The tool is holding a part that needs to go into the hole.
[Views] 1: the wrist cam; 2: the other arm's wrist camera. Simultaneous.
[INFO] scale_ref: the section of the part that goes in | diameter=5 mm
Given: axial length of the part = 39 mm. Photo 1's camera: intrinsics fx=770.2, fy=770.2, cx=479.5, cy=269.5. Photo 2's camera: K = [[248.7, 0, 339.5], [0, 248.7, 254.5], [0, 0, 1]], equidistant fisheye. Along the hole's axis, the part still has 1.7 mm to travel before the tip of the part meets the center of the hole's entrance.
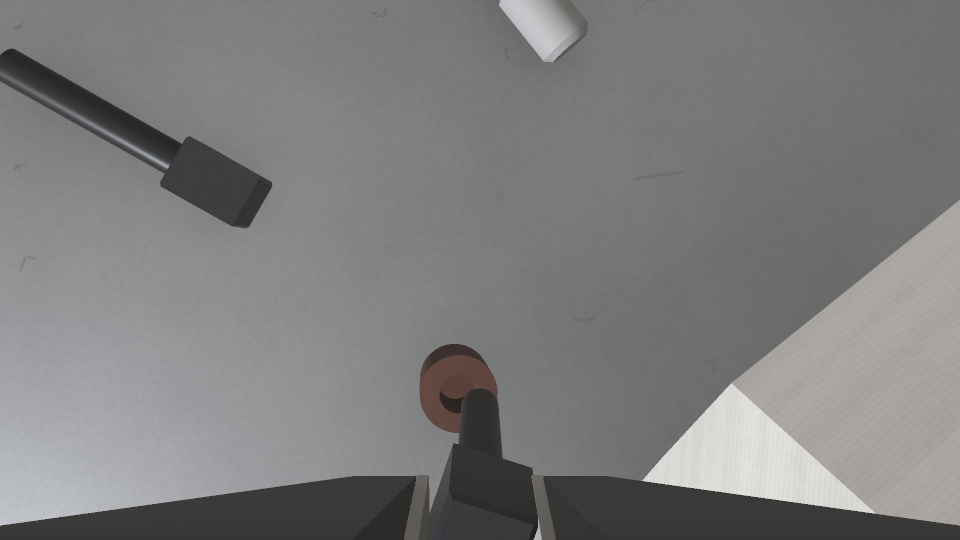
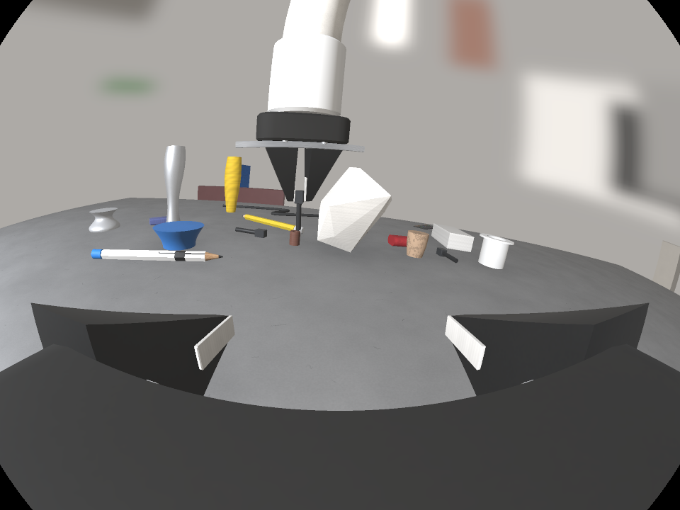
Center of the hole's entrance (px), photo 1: (458, 394)
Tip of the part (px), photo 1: (479, 406)
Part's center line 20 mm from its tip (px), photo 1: (479, 462)
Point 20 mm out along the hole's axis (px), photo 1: (467, 426)
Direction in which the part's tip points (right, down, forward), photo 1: [0.00, -0.13, 0.99]
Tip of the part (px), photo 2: (298, 229)
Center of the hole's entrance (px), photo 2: (295, 231)
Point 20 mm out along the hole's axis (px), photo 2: (296, 211)
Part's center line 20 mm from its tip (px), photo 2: (298, 210)
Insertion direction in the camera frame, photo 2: [-0.12, 0.95, 0.28]
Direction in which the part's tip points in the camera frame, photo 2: [-0.08, 0.91, 0.40]
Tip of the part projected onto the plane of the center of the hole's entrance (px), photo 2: (298, 231)
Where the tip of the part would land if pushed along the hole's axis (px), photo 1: (478, 404)
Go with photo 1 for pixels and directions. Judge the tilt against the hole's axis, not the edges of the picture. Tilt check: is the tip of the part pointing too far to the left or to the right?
right
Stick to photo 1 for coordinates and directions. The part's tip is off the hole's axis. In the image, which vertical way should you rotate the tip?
Down
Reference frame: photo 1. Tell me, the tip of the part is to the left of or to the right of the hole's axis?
Right
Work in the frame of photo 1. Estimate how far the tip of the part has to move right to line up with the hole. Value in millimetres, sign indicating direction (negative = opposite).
-2.7
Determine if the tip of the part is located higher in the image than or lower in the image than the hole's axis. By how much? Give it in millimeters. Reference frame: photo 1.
1.4 mm lower
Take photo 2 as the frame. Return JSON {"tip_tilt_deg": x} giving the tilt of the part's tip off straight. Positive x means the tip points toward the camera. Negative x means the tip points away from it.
{"tip_tilt_deg": -7}
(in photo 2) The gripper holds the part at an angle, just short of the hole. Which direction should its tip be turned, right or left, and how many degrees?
Left, 3 degrees
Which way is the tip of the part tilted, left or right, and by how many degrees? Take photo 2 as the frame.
Right, 3 degrees
